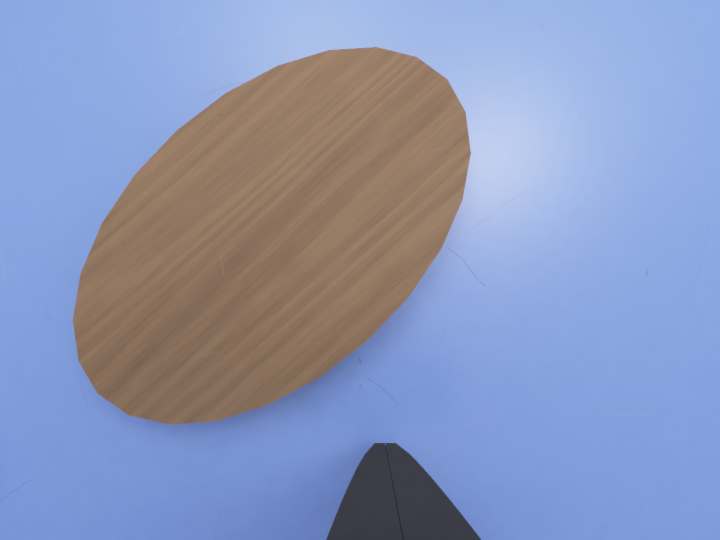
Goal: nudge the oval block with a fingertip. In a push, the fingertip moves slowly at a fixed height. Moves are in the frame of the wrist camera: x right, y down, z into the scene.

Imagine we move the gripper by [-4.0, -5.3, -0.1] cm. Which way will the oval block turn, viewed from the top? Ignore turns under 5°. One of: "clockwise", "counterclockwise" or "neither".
clockwise
